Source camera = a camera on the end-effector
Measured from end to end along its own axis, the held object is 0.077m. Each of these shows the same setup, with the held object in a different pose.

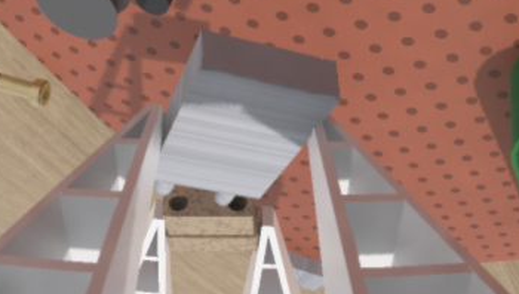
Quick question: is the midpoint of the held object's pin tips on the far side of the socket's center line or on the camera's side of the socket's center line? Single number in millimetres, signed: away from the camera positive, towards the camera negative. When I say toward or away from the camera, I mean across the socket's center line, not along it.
0

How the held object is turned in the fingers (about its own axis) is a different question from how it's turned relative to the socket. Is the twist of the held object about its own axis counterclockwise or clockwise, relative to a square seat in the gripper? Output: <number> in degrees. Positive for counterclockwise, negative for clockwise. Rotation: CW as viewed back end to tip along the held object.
0

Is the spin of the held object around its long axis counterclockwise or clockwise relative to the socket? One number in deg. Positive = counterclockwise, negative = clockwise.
0

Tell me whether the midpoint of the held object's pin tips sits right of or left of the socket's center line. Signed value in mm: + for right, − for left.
-5
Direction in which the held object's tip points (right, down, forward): [-0.32, 0.60, 0.74]
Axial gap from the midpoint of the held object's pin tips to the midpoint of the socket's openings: 11 mm

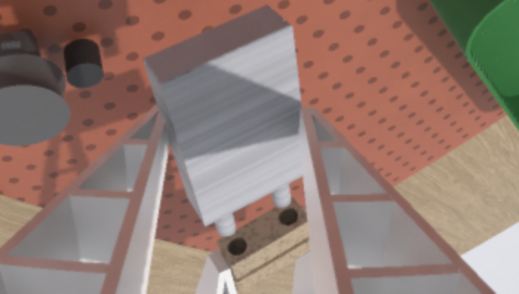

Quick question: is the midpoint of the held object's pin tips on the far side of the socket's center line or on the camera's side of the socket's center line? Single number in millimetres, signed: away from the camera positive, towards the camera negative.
1

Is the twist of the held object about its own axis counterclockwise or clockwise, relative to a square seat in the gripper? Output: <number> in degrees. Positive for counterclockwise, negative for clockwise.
29

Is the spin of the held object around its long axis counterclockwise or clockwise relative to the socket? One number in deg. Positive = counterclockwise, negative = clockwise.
0

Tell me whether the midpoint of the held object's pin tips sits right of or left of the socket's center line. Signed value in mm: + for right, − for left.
-2
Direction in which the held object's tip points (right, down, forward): [0.16, 0.77, 0.62]
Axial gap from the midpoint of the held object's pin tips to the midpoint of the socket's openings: 14 mm
